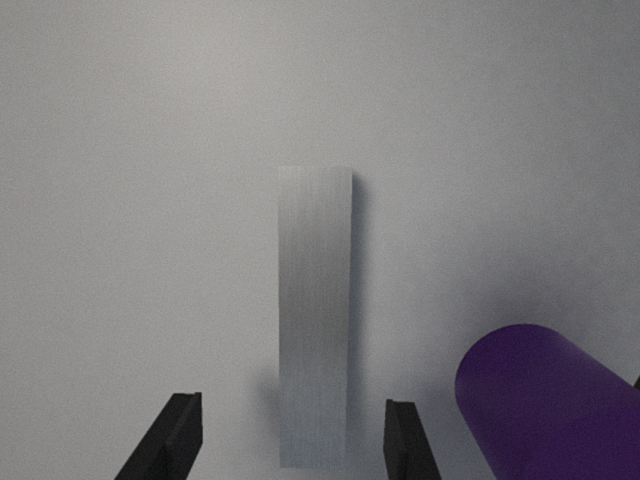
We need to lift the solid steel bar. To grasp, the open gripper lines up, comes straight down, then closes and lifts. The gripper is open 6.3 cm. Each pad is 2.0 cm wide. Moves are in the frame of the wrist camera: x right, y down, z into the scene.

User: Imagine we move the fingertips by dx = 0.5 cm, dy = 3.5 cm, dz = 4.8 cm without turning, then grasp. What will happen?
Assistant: It swings in the fingers, since they grip too far from its center of mass.

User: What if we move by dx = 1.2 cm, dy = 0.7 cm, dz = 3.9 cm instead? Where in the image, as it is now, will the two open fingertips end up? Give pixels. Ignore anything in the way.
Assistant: (255, 394) and (398, 400)

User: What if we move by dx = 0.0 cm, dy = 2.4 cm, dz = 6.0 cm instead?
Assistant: (238, 412) and (364, 417)
